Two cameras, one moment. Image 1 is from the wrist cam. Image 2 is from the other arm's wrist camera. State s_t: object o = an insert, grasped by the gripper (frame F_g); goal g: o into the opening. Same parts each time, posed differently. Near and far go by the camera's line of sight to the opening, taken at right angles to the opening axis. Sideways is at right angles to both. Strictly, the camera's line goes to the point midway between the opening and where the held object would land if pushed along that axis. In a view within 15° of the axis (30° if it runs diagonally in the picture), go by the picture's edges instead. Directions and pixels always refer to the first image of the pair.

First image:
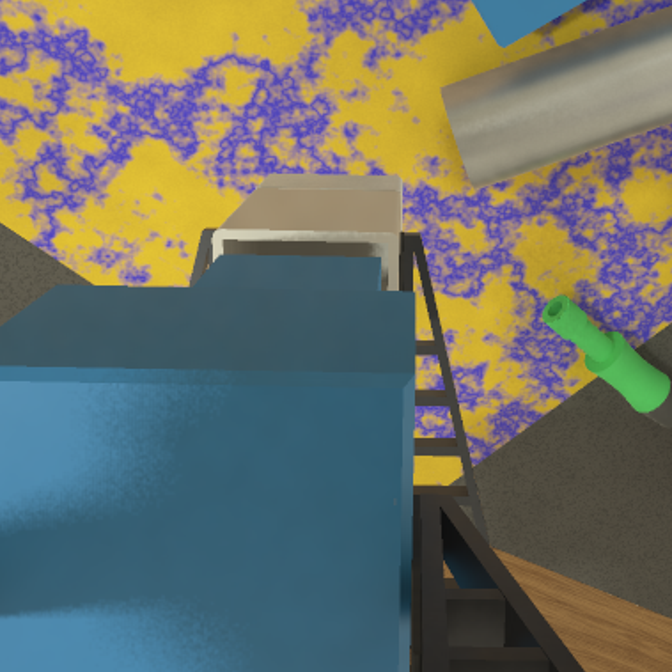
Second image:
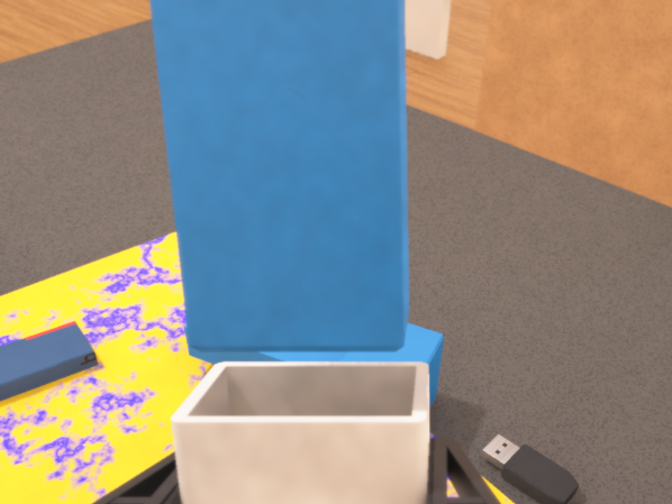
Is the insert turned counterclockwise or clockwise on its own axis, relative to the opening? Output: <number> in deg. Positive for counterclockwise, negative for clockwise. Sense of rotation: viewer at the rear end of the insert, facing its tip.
0

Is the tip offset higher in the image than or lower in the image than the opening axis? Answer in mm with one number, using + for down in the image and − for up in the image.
-0.2

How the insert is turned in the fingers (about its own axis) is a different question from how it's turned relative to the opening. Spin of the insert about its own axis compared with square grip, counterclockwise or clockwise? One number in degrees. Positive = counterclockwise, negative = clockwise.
0

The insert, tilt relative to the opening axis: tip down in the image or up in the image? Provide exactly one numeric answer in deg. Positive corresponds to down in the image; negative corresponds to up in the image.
0

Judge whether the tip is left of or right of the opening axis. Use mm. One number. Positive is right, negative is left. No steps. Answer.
0.0

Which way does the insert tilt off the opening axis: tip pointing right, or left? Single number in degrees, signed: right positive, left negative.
0

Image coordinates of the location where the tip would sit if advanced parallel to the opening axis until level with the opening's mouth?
(305, 291)

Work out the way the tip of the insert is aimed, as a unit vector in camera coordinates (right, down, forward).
[-0.02, -0.25, 0.97]

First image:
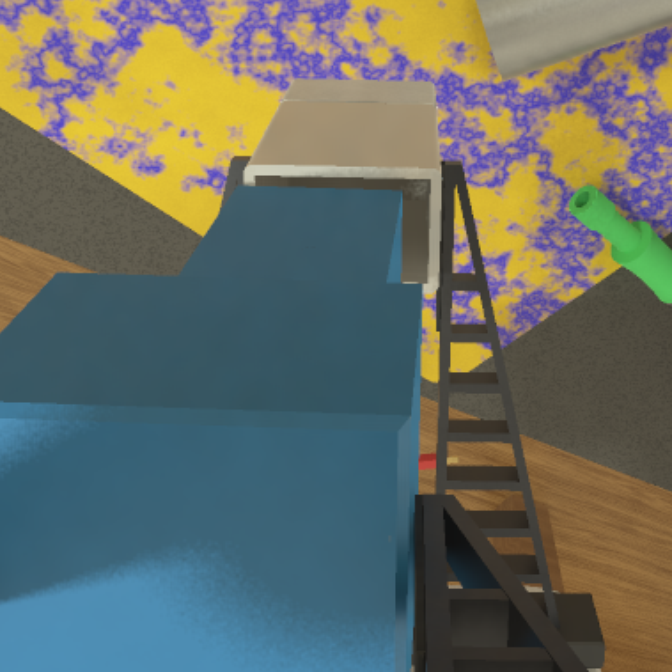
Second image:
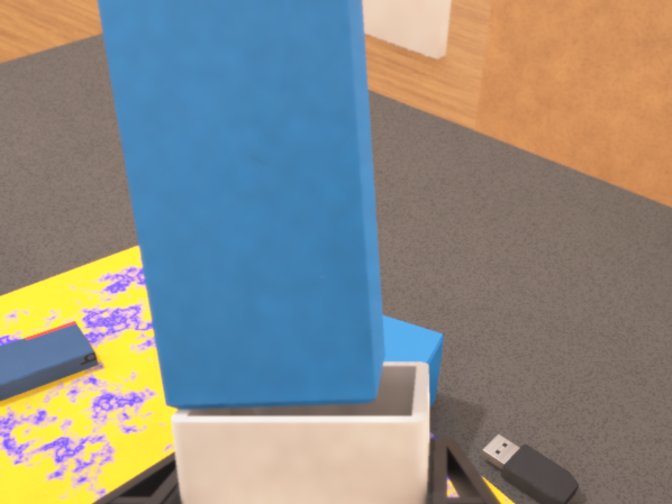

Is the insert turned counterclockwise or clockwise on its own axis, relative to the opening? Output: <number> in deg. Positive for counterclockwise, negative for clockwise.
0

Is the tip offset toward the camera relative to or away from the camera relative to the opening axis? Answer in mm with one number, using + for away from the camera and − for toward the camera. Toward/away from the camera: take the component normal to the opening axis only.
1.2

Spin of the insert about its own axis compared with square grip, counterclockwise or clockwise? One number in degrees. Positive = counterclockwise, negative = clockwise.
0

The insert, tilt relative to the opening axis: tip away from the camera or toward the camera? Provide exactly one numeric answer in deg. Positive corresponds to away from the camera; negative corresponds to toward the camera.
-1

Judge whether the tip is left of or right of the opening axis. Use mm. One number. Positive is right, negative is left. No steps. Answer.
-3.6

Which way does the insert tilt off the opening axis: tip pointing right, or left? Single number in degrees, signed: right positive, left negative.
2

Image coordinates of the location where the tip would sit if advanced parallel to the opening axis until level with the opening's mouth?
(321, 232)

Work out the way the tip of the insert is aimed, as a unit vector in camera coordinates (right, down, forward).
[0.02, -0.38, 0.92]

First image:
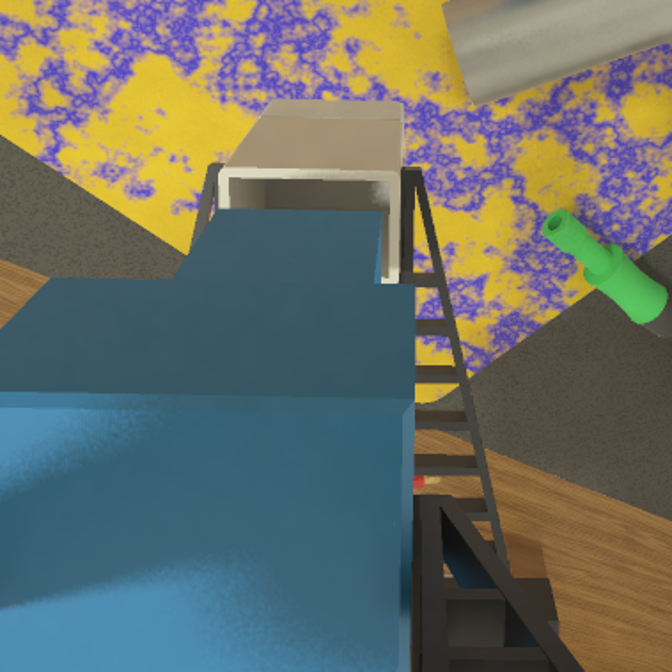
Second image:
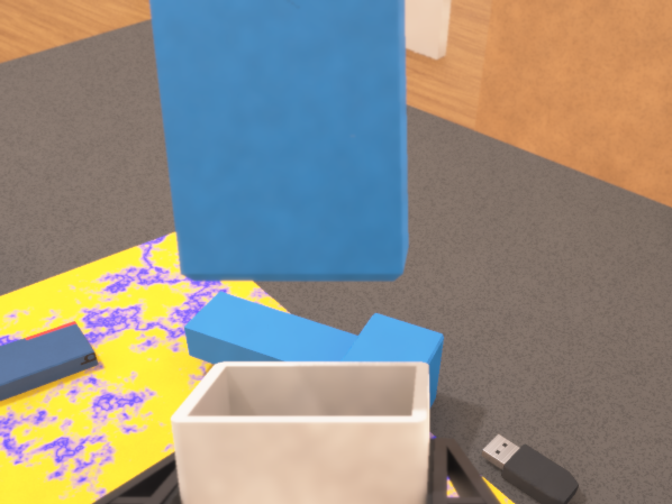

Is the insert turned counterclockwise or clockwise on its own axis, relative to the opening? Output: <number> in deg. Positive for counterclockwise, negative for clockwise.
0

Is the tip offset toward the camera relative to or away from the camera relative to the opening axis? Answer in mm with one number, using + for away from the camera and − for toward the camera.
0.0

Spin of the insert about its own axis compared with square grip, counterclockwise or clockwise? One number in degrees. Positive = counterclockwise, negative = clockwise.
0

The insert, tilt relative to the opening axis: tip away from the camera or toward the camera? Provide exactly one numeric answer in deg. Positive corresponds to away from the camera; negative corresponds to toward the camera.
0

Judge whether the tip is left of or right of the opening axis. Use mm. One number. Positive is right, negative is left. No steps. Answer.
0.0

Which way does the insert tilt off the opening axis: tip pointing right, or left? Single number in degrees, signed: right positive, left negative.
0

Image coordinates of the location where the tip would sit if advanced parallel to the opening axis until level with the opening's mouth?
(309, 228)

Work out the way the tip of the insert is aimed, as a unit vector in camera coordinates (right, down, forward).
[-0.01, -0.34, 0.94]

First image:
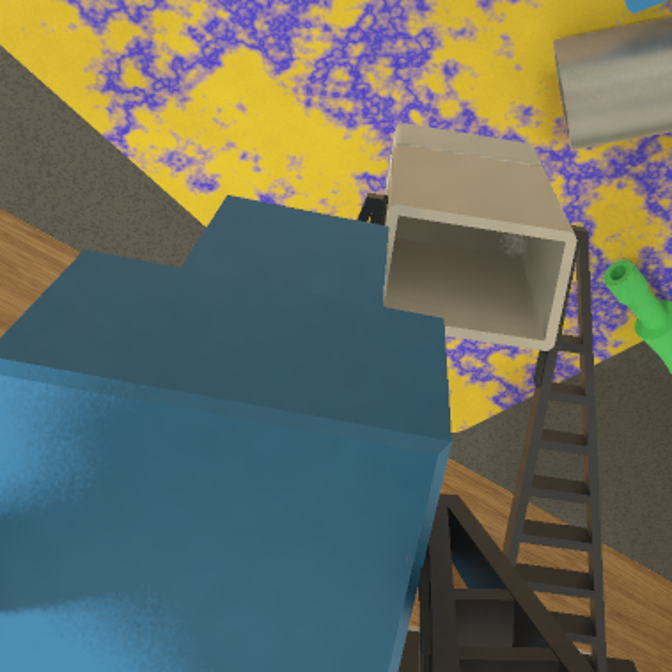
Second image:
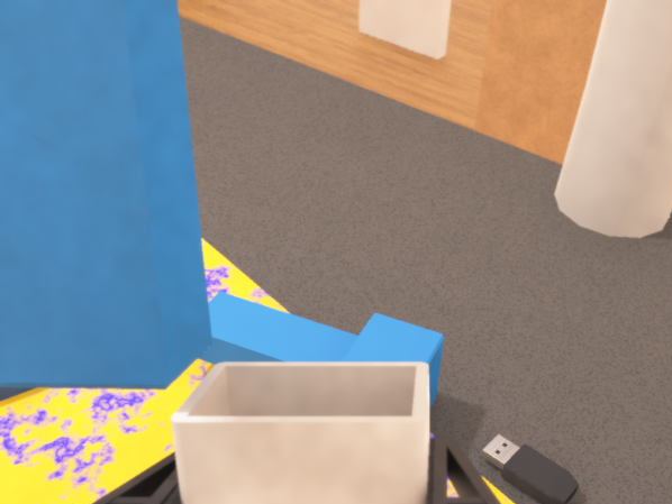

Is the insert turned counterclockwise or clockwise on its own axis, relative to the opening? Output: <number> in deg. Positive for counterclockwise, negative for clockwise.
-2

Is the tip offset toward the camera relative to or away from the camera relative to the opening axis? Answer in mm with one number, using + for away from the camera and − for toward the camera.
-2.8

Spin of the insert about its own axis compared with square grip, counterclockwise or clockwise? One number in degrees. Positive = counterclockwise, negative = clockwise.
-10

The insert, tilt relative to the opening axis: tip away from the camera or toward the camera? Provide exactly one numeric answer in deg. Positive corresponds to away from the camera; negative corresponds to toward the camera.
0

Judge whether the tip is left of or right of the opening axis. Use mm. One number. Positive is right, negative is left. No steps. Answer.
-30.5

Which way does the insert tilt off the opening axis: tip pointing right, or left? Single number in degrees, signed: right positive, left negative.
0

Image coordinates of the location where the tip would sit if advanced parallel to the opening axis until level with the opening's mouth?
(302, 250)

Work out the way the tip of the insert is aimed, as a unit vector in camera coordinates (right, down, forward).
[-0.01, -0.34, 0.94]

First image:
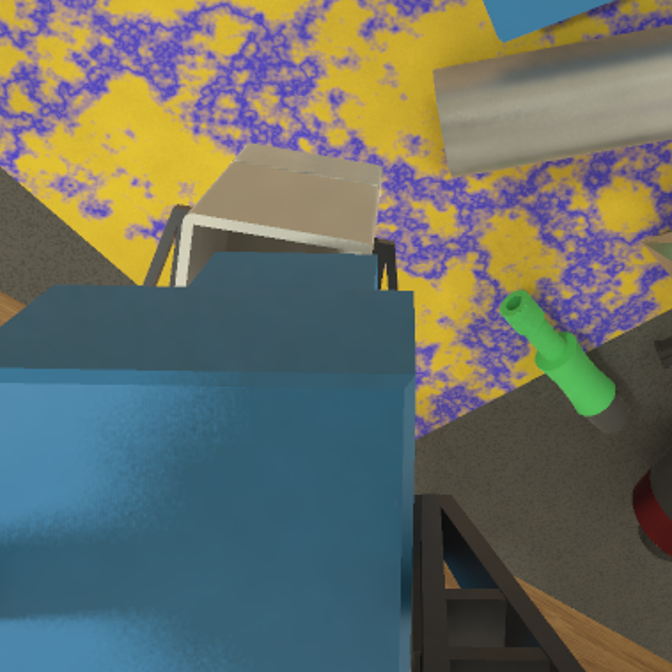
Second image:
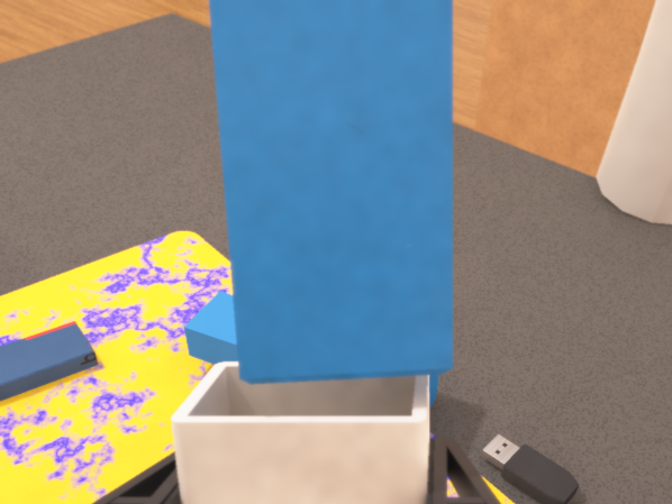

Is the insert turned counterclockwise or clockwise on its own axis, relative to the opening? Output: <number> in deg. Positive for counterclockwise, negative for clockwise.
9

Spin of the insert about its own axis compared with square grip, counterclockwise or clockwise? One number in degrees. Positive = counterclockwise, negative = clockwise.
0

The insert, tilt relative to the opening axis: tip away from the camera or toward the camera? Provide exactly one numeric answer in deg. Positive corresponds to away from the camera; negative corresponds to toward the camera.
3

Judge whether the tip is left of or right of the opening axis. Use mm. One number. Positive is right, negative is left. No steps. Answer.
5.1

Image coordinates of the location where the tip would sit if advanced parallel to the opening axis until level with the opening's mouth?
(300, 292)

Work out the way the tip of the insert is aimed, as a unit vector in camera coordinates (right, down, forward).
[-0.02, -0.25, 0.97]

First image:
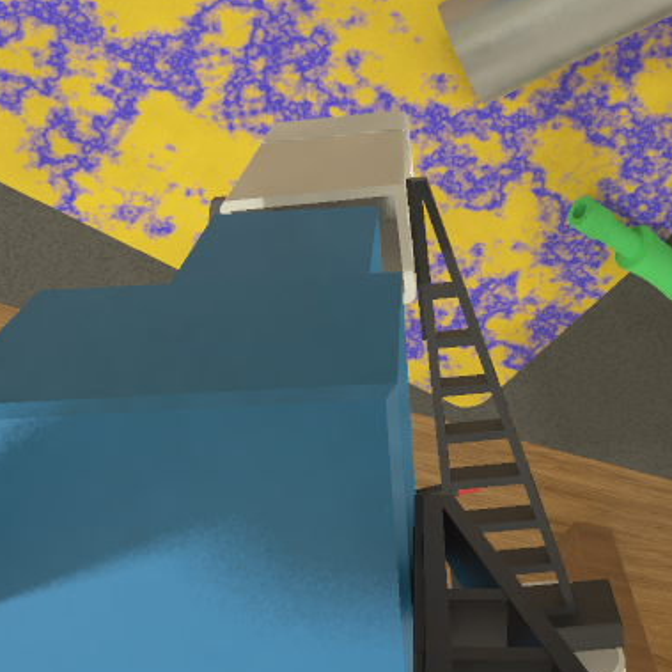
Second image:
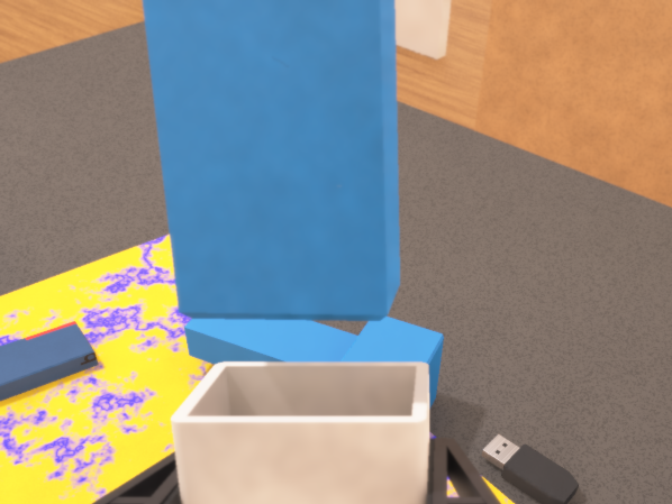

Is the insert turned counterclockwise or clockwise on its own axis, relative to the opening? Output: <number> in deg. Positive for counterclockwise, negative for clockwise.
-3

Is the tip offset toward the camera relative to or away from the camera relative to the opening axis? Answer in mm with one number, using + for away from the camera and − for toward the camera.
-2.2

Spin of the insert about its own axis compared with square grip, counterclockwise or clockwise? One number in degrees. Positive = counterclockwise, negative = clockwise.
4

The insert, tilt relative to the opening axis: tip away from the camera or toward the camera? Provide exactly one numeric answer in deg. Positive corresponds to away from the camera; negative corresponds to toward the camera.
0

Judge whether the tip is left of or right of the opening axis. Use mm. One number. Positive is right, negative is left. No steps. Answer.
-2.9

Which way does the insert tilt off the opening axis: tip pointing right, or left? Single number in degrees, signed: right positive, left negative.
0

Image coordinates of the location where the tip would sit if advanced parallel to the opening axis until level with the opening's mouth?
(307, 237)

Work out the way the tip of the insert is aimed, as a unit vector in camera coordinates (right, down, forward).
[-0.01, -0.34, 0.94]
